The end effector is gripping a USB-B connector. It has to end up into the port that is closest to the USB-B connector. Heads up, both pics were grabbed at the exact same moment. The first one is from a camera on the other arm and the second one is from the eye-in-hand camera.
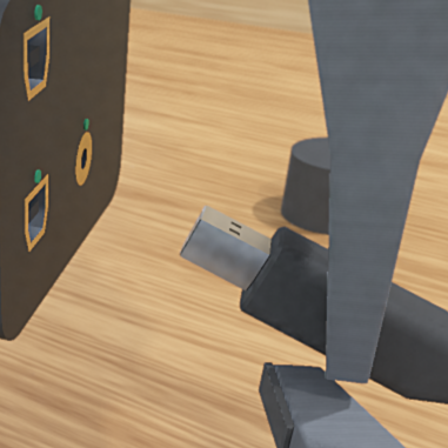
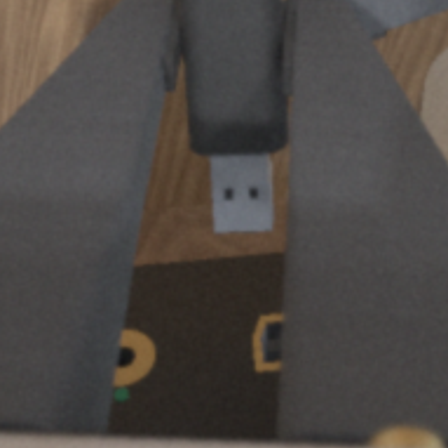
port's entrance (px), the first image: [36, 214]
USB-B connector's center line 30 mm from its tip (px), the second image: [233, 16]
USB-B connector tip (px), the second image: [245, 221]

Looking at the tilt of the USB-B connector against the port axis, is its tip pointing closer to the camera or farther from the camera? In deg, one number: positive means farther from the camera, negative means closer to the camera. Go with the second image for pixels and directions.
-21
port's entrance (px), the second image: [287, 340]
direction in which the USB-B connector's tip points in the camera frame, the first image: [-0.88, -0.48, 0.08]
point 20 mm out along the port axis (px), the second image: [287, 246]
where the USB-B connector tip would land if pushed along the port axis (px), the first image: [48, 208]

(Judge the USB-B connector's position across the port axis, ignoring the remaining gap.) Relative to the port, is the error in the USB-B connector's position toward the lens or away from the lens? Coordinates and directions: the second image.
Away from the lens

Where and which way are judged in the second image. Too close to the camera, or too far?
Too far.
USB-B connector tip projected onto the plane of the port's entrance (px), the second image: [248, 335]
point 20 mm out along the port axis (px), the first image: [159, 233]

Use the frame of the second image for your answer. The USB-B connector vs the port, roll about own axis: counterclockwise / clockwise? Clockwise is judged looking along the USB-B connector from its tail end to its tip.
clockwise
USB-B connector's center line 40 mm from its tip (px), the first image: [422, 351]
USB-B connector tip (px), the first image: [191, 230]

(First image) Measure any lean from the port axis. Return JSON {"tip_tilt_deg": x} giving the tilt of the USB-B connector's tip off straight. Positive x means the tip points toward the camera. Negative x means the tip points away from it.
{"tip_tilt_deg": 10}

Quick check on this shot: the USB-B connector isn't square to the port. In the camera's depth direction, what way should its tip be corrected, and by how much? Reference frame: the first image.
Away from the camera, 10°
